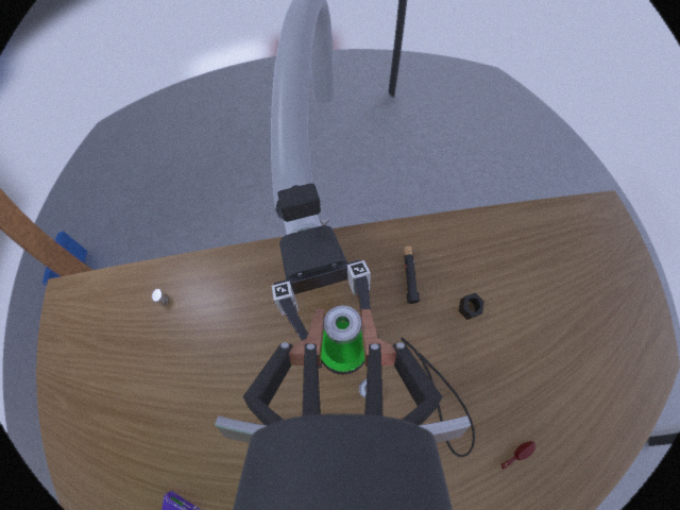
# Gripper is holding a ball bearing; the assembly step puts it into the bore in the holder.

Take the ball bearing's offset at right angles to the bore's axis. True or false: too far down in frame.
False

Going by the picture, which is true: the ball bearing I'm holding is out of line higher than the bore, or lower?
higher

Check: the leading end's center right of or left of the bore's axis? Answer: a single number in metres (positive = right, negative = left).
-0.0002
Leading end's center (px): [343, 327]
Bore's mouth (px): [343, 345]
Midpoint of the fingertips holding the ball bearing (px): [342, 315]
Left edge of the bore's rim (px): [324, 345]
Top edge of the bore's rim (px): [343, 328]
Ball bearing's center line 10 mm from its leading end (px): [342, 323]
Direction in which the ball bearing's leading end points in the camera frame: [0.03, 0.61, 0.79]
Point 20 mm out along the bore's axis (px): [343, 340]
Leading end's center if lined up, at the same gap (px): [343, 344]
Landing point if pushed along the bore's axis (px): [343, 328]
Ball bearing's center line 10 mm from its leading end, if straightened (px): [343, 323]
